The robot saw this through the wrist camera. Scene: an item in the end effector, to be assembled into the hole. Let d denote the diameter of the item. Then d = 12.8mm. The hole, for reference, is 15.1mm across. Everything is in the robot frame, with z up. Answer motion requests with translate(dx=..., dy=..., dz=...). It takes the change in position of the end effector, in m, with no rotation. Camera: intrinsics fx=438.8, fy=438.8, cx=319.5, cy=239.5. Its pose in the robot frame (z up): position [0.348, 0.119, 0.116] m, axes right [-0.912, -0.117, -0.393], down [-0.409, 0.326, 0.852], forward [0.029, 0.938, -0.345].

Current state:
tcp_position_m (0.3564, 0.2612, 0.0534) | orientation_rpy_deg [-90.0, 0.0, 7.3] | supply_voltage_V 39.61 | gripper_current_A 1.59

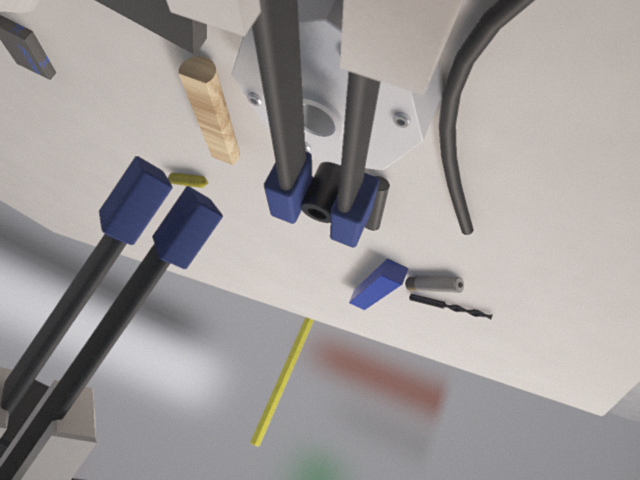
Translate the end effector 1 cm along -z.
translate(dx=0.0000, dy=0.0000, dz=-0.0100)

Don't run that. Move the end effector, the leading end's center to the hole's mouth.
translate(dx=0.0147, dy=-0.0022, dz=-0.0144)
